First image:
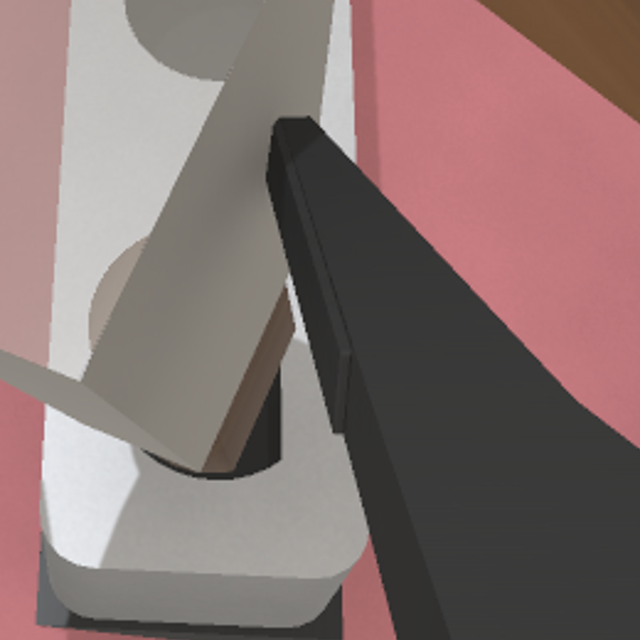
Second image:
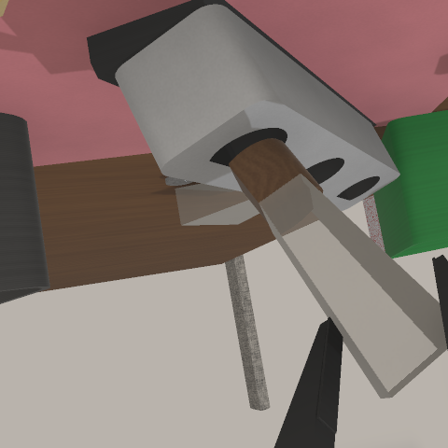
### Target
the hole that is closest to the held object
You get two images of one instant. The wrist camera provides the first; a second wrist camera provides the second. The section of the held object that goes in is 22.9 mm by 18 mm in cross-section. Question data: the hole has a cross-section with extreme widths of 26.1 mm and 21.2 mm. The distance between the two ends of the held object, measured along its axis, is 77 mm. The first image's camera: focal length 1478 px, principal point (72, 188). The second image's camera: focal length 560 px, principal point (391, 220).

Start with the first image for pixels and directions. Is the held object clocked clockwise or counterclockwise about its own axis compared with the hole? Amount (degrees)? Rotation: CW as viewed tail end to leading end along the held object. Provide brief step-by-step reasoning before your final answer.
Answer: Across its leading end, its midline runs from (151, 357) to (282, 407)
Matched to the hole, that would run from (145, 383) to (287, 380)
So it's rolled about 23° clockwise
Final answer: 23° clockwise
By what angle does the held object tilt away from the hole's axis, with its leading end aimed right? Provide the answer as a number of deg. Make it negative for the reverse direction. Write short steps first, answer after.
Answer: Leading end at (215, 381)
50 mm back along its center line: (144, 193)
If it were straight, that would be at (254, 196)
The difference has a component of 108.0 px left
At about 11.22 px/mm, that's 108.0 / 11.22 = 9.6 mm
Its tail end leans asin(9.6 / 50) = 11° that way, so its leading end points right
Final answer: 11
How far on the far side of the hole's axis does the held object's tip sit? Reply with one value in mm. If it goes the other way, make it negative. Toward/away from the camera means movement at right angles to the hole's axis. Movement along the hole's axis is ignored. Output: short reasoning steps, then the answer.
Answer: The first image: leading end at (215, 381), hole at (214, 375)
The second image: leading end at (252, 164), hole at (248, 152)
Let g be the gap along the axis, d the offset away from the first image's camera, and s the offset to the right in the first image
s ≈ 0.3 mm
In the first image it looks -0.7 mm out along the axis: 0.34 g + 0.94 d = -0.7
In the second image it looks 3.5 mm out along the axis: 0.93 g + 0.37 d + 0.07 s = 3.5
Solving: g = 4.7 mm, d = -2.5 mm
Final answer: -2.5
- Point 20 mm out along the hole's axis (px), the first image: (226, 315)
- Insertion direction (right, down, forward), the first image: [0.02, 0.45, 0.89]
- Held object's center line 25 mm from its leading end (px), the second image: (302, 226)
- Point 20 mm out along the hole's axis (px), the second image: (277, 208)
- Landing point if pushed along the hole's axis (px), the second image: (245, 150)
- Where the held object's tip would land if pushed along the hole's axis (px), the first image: (213, 394)
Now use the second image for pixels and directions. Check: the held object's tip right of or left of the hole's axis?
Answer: Left
